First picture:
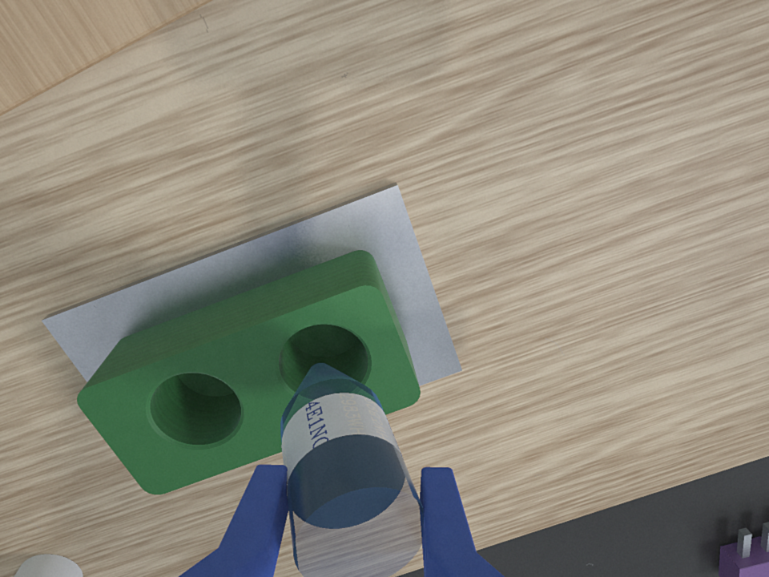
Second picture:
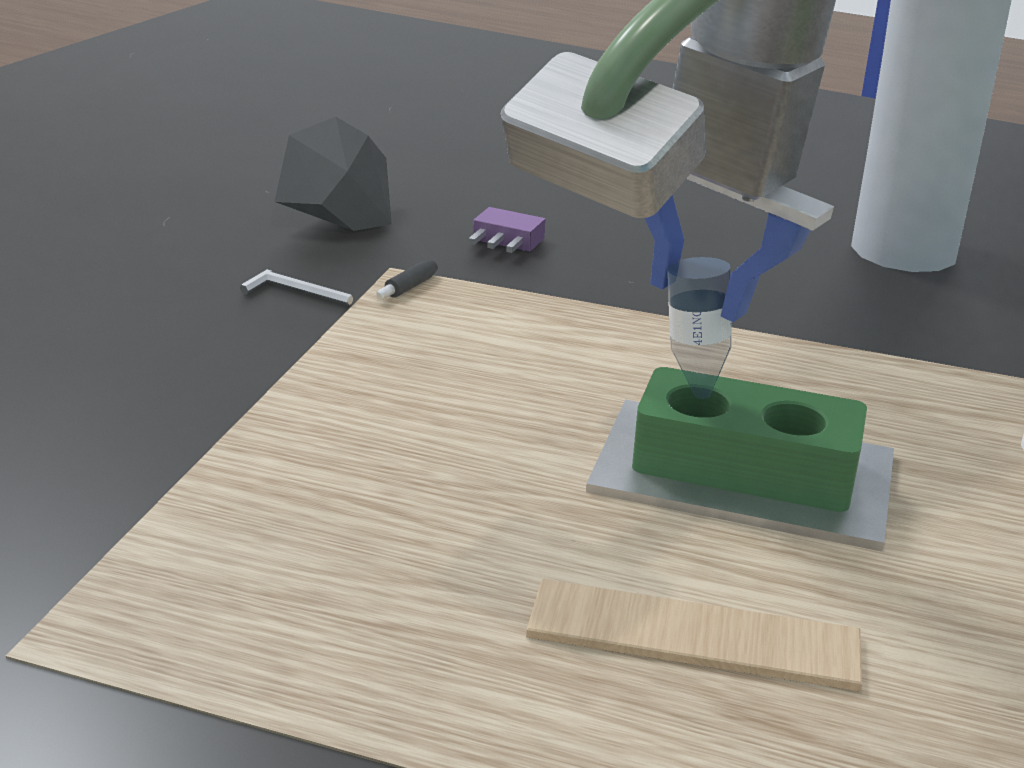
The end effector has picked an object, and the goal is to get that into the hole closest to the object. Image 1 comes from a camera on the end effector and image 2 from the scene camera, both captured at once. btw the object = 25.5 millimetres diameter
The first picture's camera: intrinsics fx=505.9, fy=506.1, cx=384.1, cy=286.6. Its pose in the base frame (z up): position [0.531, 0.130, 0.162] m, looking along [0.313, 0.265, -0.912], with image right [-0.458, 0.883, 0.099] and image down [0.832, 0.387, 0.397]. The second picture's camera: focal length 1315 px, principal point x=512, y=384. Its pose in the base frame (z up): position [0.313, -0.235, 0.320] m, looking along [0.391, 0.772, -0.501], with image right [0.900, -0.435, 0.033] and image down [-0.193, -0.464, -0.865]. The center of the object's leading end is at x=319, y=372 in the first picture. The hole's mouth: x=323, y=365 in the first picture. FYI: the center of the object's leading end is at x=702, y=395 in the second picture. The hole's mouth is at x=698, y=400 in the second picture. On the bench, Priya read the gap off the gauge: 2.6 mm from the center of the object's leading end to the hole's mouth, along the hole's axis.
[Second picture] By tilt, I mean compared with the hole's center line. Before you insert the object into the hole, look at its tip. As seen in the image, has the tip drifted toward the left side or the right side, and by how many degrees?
The right side, 8 degrees
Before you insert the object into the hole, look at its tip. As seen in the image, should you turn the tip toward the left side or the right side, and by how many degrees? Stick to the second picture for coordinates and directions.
The left side, 8 degrees
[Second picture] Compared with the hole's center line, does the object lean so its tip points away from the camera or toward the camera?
toward
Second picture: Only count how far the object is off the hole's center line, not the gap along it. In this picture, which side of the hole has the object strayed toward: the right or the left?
It has strayed toward the right.
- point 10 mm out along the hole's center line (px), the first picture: x=323, y=385
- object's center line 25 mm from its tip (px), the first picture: x=333, y=427
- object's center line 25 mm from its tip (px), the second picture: x=700, y=341
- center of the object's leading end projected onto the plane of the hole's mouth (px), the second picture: x=701, y=400
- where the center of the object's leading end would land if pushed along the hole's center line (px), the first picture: x=320, y=367
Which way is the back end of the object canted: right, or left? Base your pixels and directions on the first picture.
It's canted right.
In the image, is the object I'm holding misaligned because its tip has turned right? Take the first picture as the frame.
No
